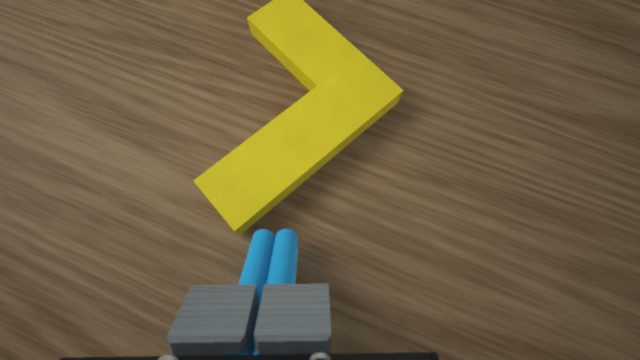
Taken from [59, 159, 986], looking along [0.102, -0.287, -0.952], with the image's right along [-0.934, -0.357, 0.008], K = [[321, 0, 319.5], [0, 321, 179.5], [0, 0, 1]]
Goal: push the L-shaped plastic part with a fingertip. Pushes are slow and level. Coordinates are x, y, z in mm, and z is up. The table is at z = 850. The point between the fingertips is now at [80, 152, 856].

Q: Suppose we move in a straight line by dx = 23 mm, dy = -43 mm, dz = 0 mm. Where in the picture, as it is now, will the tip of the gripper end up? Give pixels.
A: [265, 135]

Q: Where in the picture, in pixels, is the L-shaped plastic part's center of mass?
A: [303, 102]

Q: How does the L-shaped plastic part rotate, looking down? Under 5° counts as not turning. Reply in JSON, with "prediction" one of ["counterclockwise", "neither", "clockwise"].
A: {"prediction": "clockwise"}
